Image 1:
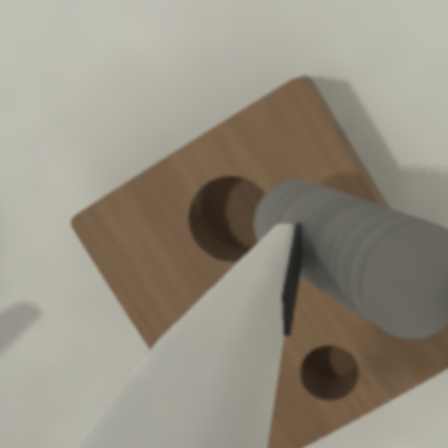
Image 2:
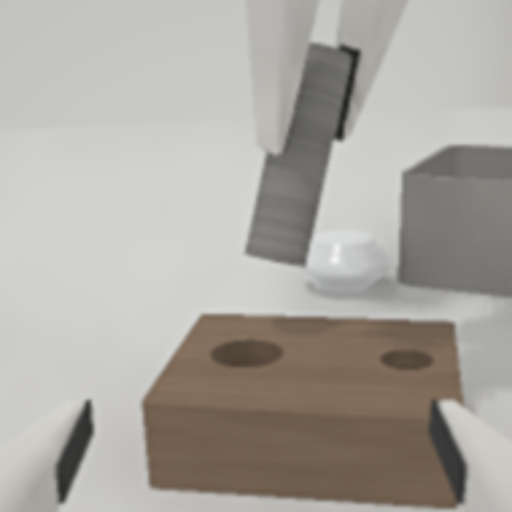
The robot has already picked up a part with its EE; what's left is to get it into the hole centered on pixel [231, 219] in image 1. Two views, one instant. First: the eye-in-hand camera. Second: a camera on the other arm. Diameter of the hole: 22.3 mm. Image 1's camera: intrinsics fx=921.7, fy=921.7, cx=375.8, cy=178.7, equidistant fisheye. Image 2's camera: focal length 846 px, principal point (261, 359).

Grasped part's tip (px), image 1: (295, 222)
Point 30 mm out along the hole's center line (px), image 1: (210, 243)
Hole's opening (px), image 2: (247, 353)
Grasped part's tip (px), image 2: (275, 260)
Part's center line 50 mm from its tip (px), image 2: (310, 100)
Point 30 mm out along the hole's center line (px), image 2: (243, 257)
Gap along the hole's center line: 2.4 cm
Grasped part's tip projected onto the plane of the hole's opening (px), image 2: (276, 332)
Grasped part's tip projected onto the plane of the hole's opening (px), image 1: (303, 205)
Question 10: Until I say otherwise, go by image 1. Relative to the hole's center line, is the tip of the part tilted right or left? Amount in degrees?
Left, 23 degrees
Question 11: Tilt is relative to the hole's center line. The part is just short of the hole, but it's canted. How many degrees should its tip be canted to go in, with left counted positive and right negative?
-23°
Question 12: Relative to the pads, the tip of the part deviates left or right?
Left
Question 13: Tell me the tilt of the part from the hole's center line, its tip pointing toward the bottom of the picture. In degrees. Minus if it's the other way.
1
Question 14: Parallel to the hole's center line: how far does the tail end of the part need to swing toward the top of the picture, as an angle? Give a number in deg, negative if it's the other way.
-1
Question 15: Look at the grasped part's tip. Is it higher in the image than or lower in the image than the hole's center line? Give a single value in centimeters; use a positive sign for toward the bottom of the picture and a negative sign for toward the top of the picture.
-0.4
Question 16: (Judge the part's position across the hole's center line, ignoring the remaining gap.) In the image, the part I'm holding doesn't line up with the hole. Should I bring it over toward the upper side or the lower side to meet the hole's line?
lower
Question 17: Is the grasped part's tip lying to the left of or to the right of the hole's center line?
Right
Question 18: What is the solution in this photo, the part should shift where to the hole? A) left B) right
A
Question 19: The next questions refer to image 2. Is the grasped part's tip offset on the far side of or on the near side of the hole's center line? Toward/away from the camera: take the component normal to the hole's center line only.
Far side
